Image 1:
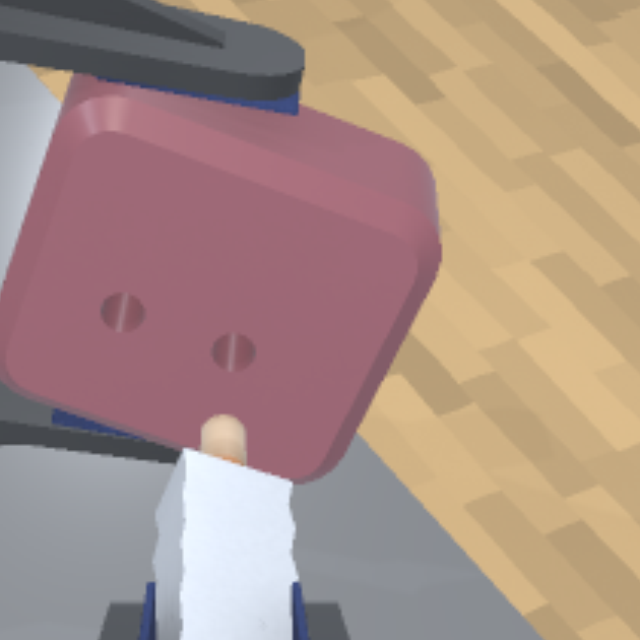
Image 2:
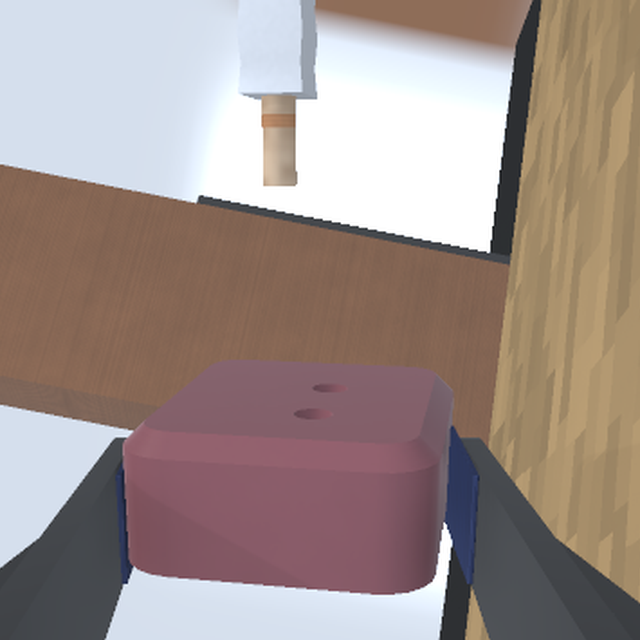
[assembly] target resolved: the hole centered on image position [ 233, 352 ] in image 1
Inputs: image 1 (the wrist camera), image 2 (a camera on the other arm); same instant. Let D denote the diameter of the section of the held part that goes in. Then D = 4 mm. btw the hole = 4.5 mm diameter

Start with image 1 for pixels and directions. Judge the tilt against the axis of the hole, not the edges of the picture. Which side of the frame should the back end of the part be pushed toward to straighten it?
Left

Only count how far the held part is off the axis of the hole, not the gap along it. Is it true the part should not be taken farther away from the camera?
No

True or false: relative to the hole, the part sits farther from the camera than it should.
False

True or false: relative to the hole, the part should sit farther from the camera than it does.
True
